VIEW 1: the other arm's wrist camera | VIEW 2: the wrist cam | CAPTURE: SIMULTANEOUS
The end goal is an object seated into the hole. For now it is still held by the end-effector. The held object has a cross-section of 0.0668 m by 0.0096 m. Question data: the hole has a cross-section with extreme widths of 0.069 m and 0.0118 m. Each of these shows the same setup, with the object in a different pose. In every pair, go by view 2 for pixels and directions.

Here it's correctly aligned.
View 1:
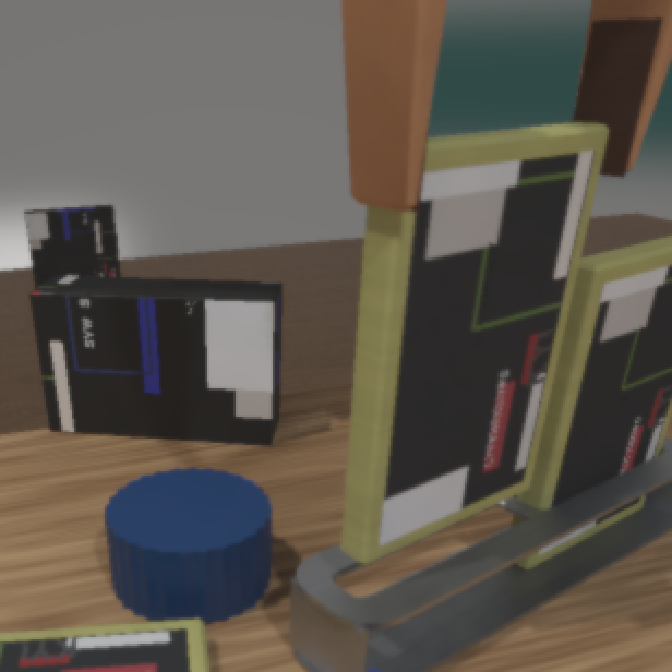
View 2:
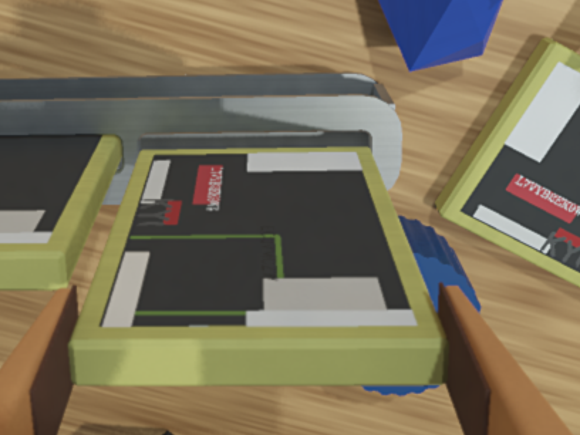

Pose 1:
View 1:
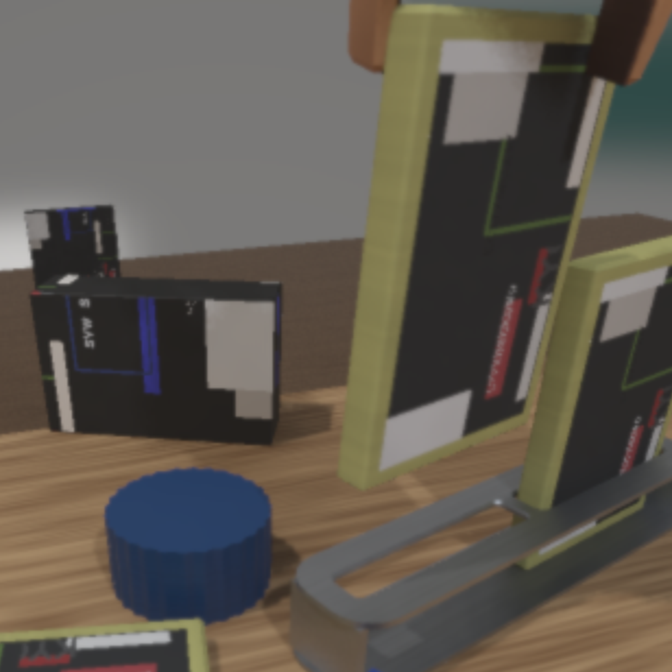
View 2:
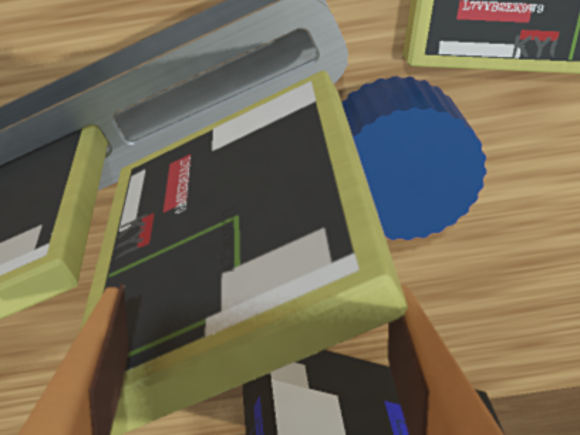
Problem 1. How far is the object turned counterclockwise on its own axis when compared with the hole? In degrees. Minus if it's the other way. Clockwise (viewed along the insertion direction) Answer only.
3
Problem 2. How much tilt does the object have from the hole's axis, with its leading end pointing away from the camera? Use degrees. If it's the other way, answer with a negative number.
1
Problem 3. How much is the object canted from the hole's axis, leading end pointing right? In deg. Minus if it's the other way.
2
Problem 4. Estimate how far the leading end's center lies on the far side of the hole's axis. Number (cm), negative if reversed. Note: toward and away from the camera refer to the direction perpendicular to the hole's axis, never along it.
0.09
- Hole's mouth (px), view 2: x=214, y=87
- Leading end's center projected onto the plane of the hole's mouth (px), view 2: x=223, y=89
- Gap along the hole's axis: 2.96 cm

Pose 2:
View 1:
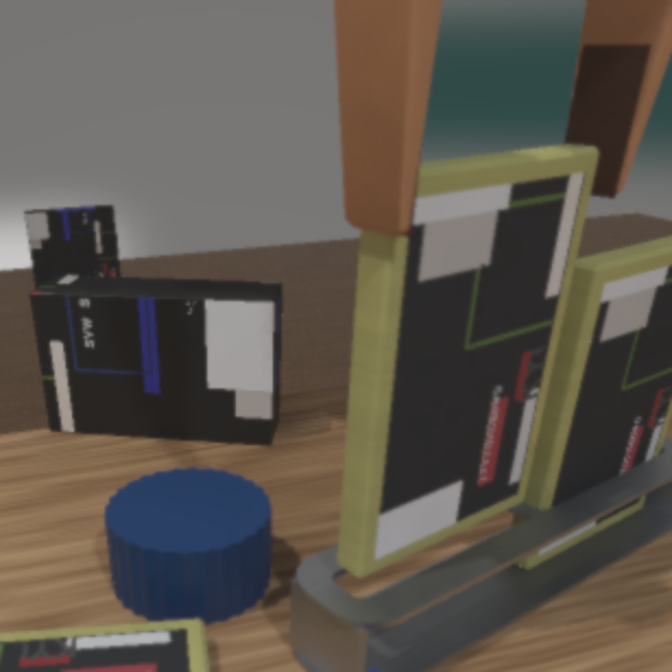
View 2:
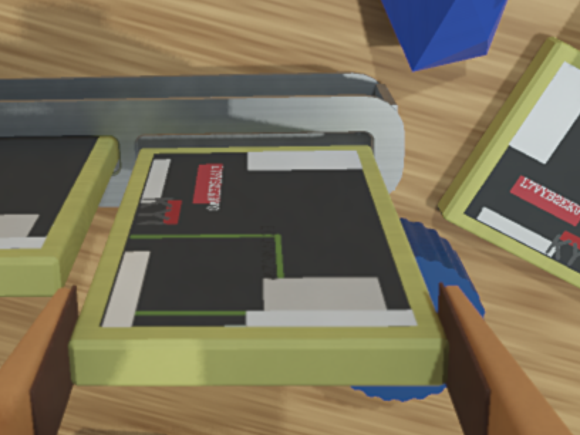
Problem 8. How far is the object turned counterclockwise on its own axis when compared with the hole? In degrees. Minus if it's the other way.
0
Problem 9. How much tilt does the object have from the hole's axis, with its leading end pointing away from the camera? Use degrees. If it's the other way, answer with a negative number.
0
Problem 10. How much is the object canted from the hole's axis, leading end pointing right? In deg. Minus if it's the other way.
0
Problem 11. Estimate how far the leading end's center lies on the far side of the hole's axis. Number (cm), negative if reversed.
0.08
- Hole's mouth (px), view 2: x=253, y=153
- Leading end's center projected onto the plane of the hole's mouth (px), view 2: x=254, y=156
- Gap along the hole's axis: 0.36 cm

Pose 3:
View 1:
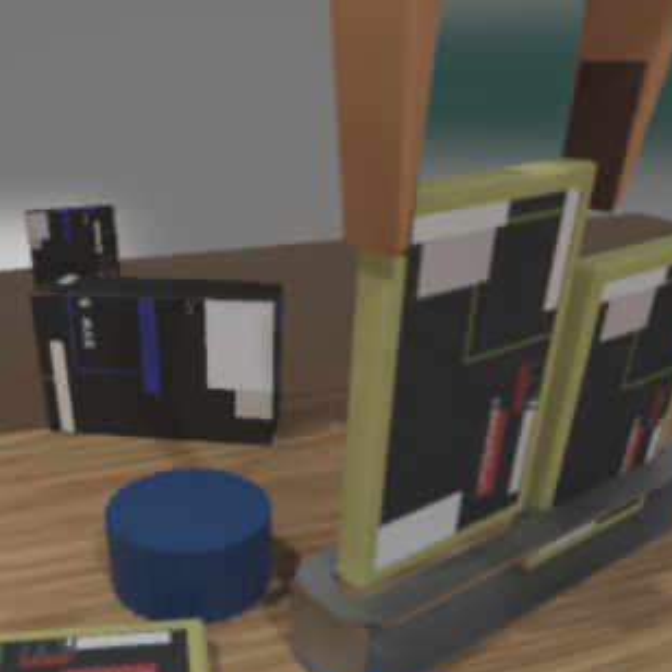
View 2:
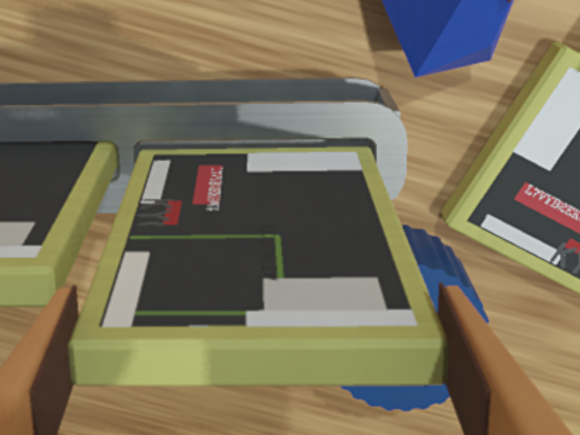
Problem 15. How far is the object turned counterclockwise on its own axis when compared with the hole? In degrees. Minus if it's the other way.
0
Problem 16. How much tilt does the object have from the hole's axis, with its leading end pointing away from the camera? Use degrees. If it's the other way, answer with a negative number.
0
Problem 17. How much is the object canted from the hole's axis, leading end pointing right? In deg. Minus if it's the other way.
0
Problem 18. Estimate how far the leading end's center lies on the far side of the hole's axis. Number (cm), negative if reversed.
0.06
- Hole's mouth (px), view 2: x=254, y=160
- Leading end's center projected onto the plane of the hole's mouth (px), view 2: x=254, y=162
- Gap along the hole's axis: 0.04 cm

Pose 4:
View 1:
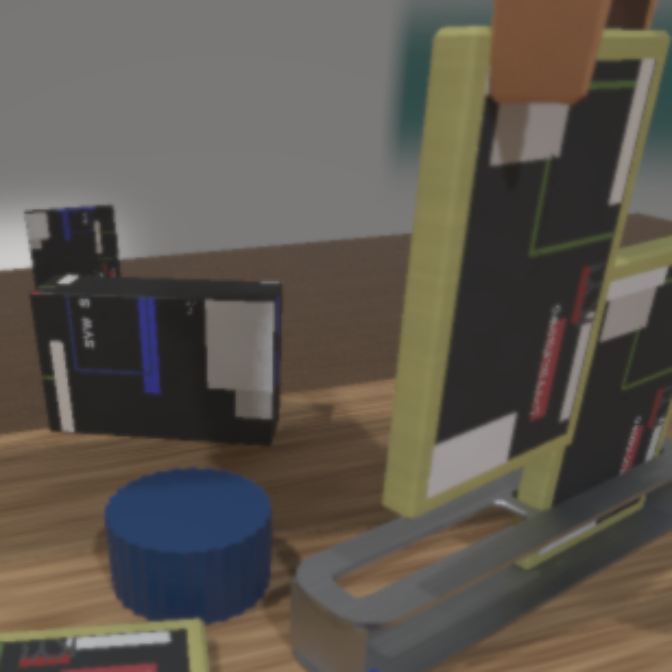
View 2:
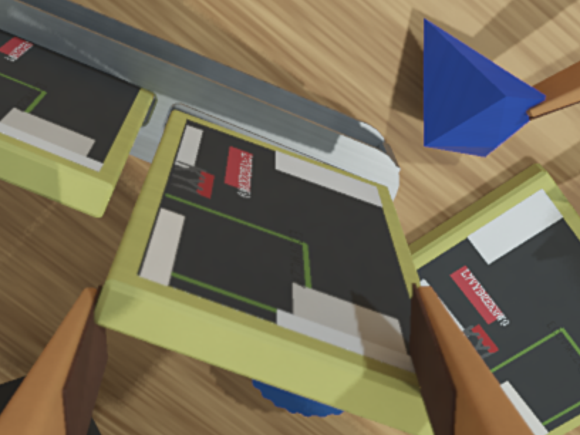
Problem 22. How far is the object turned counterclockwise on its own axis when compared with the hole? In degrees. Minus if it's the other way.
3
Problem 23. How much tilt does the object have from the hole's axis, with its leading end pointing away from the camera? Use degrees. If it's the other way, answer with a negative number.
0
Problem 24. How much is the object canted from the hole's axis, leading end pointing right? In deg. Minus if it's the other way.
1
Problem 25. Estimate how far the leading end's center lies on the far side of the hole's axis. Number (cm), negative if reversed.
-0.96
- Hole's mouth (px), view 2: x=265, y=158
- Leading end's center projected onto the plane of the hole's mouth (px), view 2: x=274, y=130
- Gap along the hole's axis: 2.63 cm

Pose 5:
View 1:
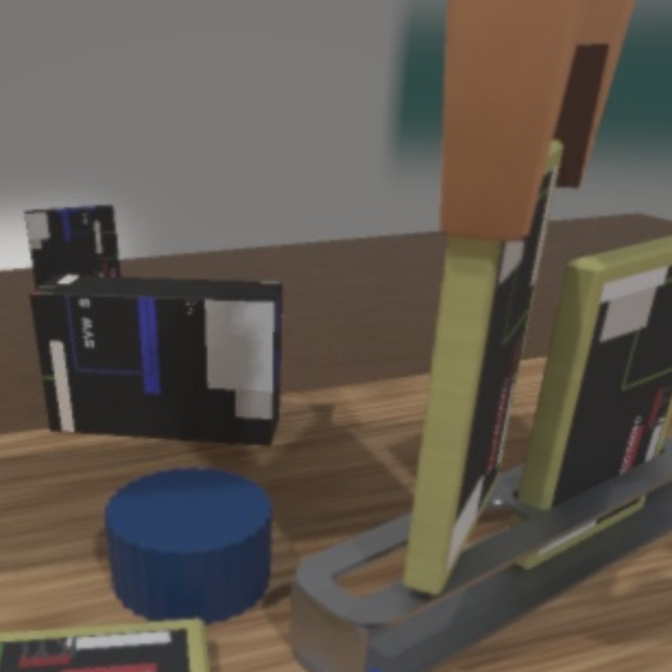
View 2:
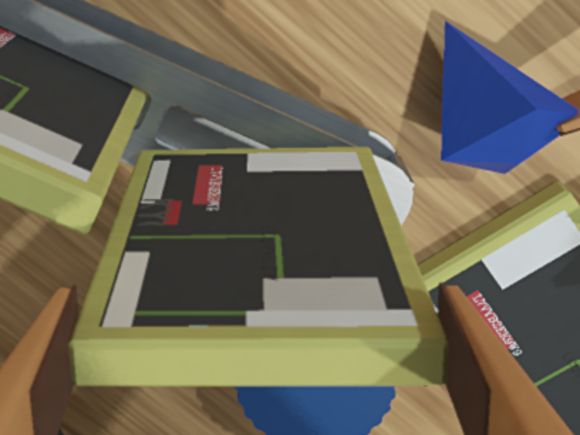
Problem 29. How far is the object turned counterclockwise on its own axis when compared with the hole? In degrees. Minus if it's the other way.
26
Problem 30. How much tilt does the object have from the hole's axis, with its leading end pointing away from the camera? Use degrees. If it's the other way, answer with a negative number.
0
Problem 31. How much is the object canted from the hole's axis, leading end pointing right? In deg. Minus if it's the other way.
0
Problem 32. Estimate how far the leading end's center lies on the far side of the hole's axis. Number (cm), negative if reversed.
-0.36
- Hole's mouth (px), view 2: x=268, y=168
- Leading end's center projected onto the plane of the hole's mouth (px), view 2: x=254, y=157
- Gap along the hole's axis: 0.38 cm
